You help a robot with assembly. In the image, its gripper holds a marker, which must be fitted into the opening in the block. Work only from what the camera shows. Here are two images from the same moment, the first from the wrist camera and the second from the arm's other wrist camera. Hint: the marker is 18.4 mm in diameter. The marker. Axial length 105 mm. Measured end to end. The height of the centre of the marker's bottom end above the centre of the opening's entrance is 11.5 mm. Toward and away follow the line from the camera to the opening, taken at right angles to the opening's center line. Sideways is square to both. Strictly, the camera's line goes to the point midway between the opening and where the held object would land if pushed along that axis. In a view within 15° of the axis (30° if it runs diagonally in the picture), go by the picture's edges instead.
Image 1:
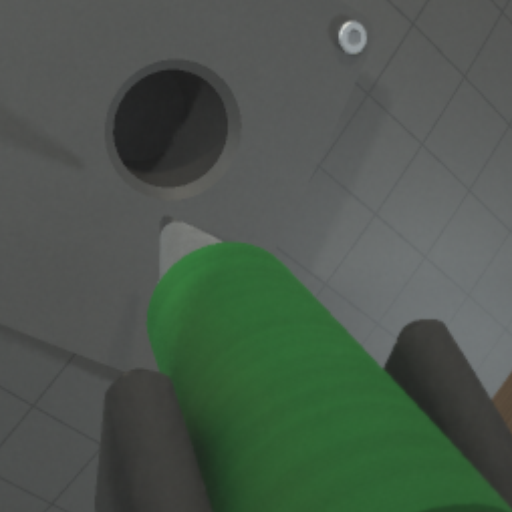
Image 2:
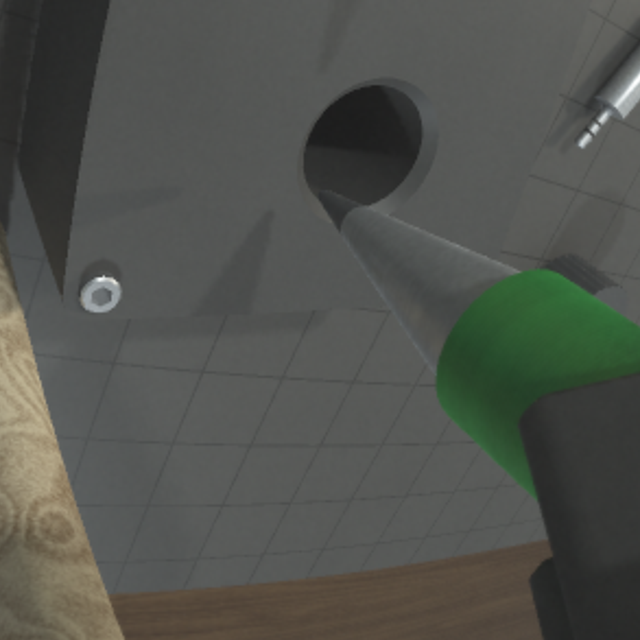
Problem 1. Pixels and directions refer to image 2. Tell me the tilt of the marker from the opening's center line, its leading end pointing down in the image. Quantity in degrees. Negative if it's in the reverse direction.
+3
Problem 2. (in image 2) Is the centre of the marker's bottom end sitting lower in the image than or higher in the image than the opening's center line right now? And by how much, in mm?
lower, 9.4 mm
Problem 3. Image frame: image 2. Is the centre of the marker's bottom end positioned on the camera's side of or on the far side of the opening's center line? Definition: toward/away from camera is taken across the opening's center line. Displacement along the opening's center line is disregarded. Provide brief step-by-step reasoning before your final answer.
Image 2: leading end at [323, 195], opening at [370, 154]
Image 1: leading end at [166, 220], opening at [174, 130]
Let g be the gap along the axis, d the offset away from image 2's camera, and s the offset downward in image 2
s ≈ 9.4 mm
In image 2 it looks -1.4 mm out along the axis: 0.65 g + 0.76 d - 0.04 s = -1.4
In image 1 it looks 14.4 mm across the axis (down is positive): -0.85 d + 0.53 s = 14.4
Solving: g = 11.4 mm, d = -11.1 mm
Final answer: camera's side
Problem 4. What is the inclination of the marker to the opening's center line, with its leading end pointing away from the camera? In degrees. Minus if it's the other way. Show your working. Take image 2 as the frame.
Leading end at [323, 195]
30 mm back along its center line: [438, 291]
If it were straight, that would be at [441, 313]
The difference has a component of 16.1 px towards the camera
At about 5.53 px/mm, that's 16.1 / 5.53 = 2.9 mm
Its back end leans asin(2.9 / 30) = 6° that way, so its leading end points away from the camera
Final answer: +6
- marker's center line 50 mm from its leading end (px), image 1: [237, 338]
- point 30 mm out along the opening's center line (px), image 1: [232, 159]
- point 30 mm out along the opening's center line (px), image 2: [481, 247]
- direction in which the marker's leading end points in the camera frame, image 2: [-0.52, -0.32, 0.79]
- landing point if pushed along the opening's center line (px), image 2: [289, 161]
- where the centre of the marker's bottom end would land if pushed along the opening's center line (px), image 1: [149, 204]
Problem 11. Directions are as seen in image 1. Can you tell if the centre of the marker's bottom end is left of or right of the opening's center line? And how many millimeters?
left, 4.5 mm
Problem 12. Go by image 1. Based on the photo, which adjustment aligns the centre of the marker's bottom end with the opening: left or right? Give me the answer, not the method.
right
